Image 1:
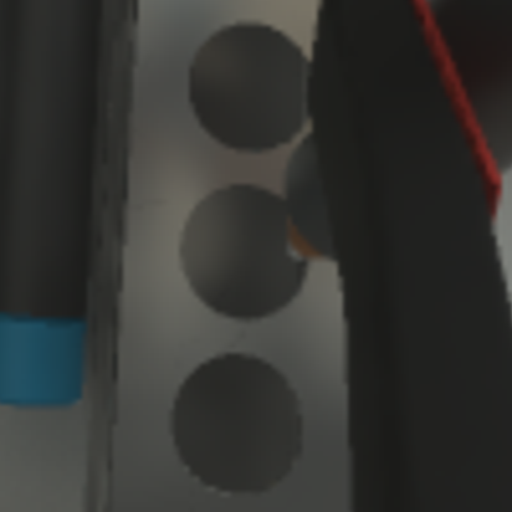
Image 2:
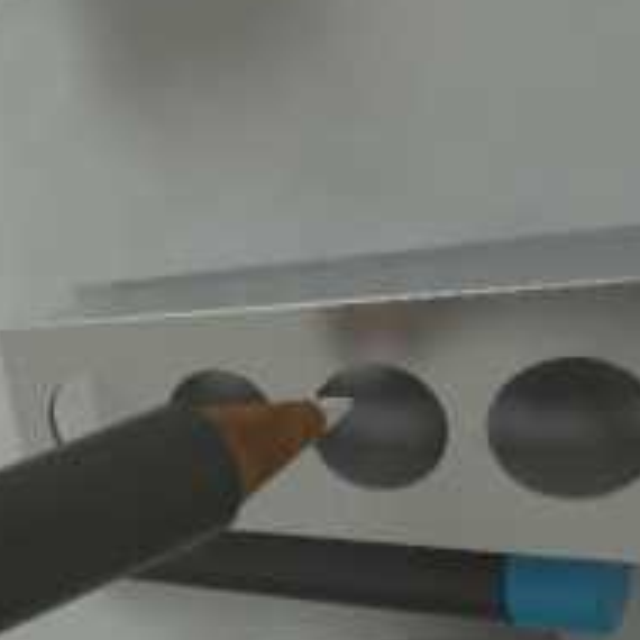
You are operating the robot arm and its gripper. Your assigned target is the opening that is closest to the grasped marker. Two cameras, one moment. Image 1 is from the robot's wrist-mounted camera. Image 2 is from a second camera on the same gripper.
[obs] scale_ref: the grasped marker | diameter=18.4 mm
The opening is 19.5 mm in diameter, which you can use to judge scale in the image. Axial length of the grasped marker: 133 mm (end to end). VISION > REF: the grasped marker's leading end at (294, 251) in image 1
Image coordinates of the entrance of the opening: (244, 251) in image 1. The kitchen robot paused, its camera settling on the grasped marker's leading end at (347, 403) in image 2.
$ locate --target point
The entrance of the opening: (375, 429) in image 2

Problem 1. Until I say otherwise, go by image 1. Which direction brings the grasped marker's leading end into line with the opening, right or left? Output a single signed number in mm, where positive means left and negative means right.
6.2
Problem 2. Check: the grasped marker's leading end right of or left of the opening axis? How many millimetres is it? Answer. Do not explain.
right, 6.2 mm
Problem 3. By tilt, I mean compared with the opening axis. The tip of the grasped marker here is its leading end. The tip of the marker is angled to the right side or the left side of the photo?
It is angled to the left side.
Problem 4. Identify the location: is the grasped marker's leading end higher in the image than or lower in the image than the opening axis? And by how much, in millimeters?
higher, 0.6 mm
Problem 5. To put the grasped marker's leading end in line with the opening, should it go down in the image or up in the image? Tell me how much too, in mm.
down, 0.6 mm
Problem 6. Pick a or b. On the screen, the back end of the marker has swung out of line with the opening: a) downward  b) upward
b
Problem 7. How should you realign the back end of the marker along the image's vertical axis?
Tilt it down
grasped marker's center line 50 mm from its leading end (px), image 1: (405, 144)
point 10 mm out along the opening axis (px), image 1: (258, 258)
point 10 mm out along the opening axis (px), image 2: (347, 455)
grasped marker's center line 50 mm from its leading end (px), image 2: (54, 527)
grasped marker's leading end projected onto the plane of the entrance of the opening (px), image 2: (364, 388)
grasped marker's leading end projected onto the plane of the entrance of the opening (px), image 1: (285, 247)
